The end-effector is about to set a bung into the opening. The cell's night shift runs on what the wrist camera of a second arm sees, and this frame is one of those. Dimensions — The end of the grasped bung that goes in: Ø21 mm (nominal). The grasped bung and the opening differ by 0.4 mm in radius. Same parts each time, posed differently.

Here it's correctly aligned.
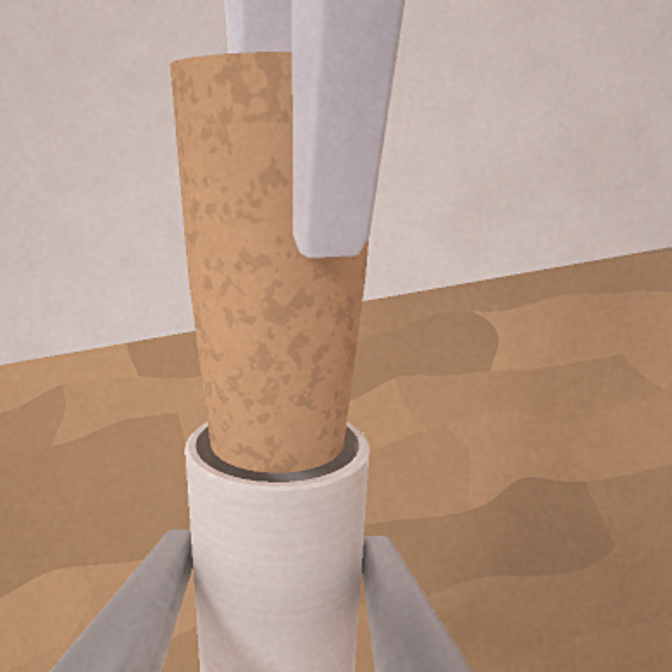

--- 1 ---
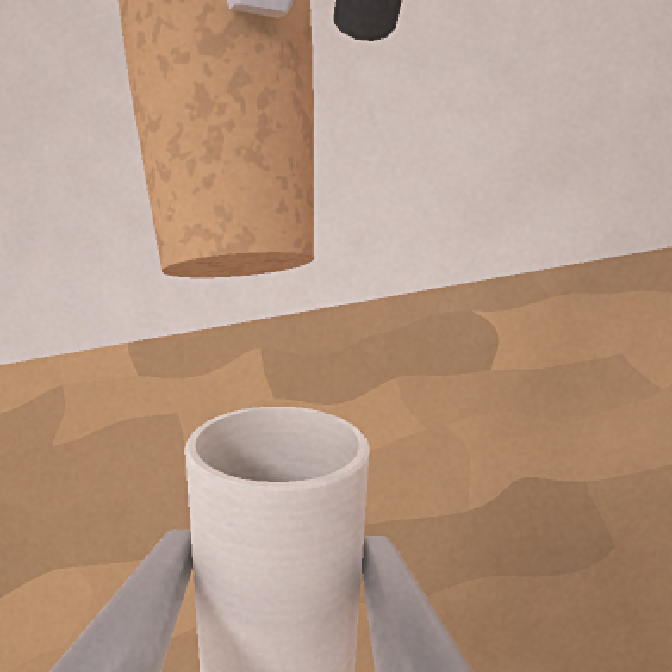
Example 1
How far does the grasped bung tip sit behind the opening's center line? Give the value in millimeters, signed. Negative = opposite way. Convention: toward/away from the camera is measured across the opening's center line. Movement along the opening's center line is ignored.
-1.0
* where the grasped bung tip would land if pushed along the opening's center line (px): x=242, y=445
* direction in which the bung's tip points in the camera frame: [0.09, 0.99, 0.09]

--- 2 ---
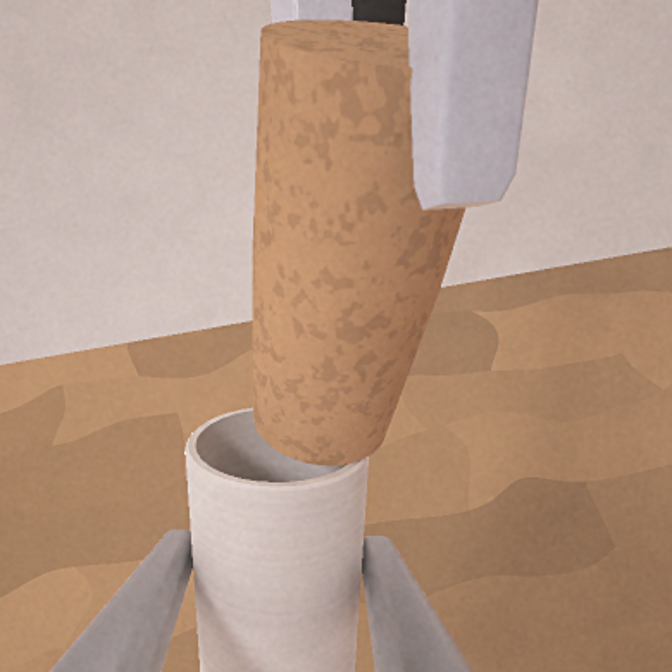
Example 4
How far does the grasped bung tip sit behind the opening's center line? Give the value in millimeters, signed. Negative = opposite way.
+1.5
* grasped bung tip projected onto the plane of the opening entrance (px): x=319, y=436
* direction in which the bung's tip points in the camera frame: [-0.07, 0.77, 0.64]

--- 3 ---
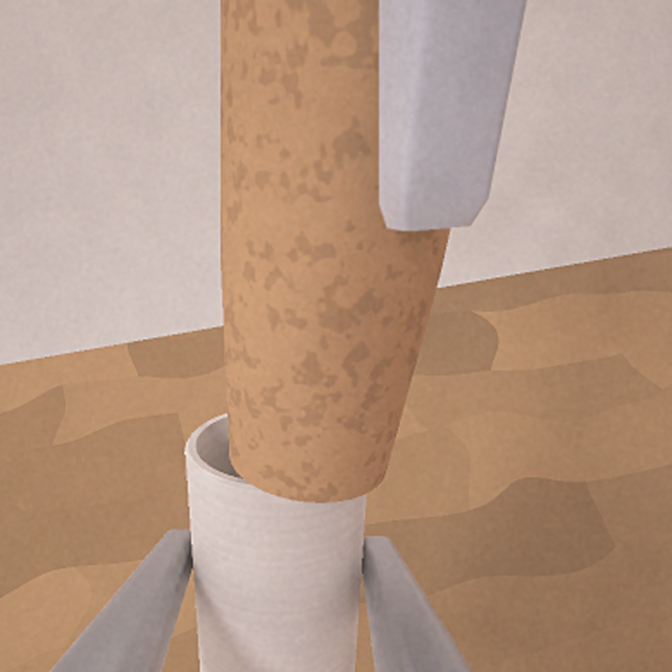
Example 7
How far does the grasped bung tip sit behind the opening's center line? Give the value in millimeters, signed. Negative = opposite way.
-12.0
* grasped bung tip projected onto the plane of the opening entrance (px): x=307, y=487
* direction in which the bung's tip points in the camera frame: [-0.06, 0.88, 0.47]

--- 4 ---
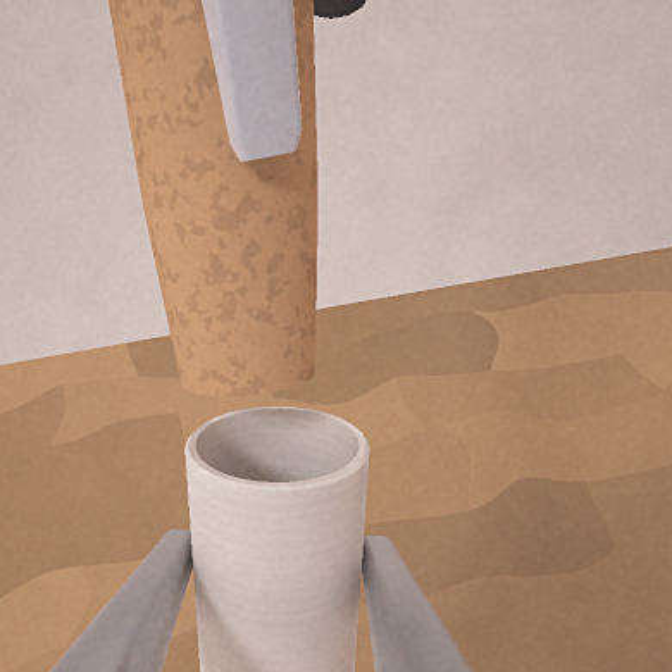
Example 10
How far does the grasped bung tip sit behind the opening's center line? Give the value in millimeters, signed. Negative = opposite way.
+2.5
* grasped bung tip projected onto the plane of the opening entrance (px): x=249, y=433
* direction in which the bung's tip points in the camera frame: [0.09, 0.94, 0.33]

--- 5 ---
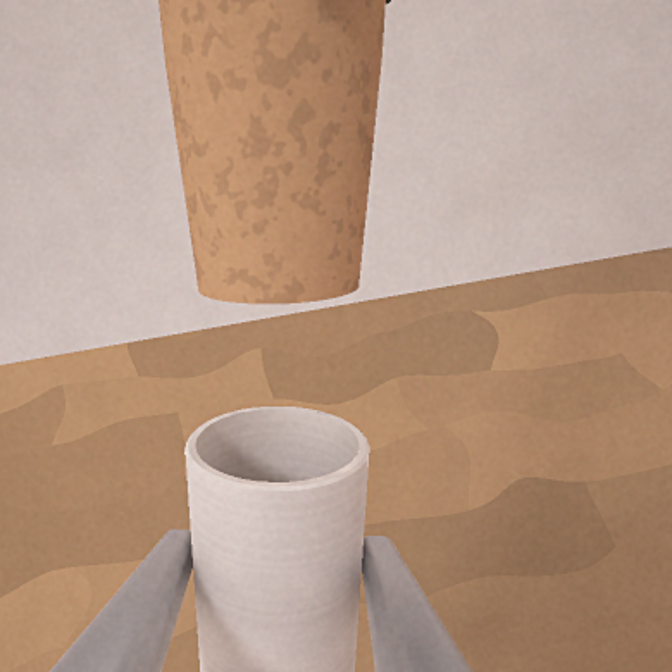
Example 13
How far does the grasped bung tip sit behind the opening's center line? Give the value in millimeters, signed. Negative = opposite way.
-5.7
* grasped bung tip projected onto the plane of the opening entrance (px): x=278, y=461
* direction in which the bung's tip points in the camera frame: [0.03, 0.92, 0.38]

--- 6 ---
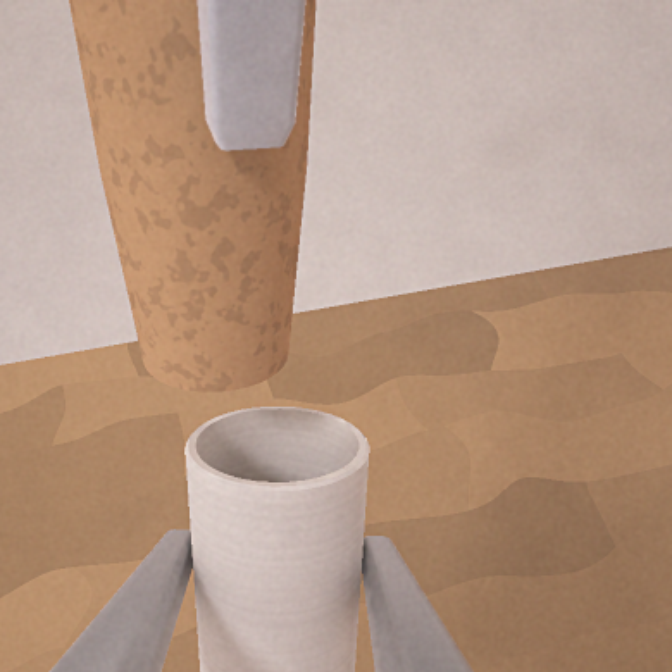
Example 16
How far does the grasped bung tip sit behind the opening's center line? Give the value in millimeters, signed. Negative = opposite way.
-1.5
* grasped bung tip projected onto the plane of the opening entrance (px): x=220, y=447
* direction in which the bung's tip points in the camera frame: [0.01, 0.82, 0.57]

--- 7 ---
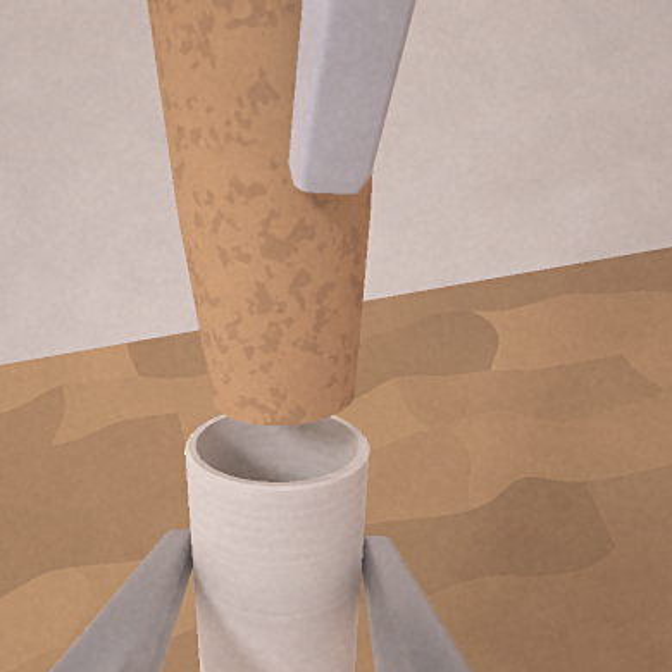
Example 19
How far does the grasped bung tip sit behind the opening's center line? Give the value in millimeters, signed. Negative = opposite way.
-2.2
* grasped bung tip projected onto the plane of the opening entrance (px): x=283, y=448
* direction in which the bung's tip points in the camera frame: [0.06, 0.89, 0.45]
